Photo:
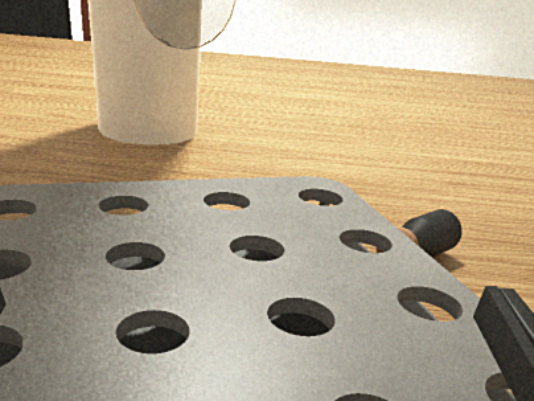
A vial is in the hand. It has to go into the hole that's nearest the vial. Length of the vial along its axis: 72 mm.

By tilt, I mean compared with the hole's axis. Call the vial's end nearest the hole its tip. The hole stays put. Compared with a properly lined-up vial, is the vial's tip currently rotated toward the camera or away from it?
The tip is rotated 6° toward the camera.
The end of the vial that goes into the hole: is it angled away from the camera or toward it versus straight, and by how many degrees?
Toward the camera, 6°
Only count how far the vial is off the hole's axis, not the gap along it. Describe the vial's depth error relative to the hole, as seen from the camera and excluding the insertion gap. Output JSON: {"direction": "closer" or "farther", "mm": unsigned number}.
{"direction": "closer", "mm": 5}
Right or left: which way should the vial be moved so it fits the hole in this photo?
left
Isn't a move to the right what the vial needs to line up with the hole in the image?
No
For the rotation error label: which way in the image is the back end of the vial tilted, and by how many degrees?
Right, 8°
